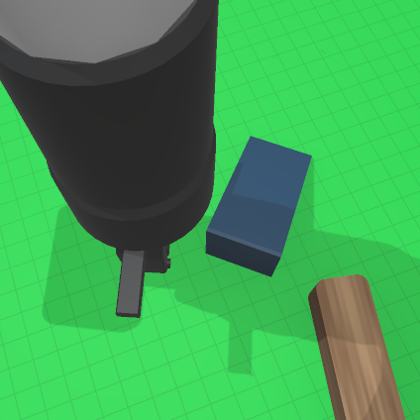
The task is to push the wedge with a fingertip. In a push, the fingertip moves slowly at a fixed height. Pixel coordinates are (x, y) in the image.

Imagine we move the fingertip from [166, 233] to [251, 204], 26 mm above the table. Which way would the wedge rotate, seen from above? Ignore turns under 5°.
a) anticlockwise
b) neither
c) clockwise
a
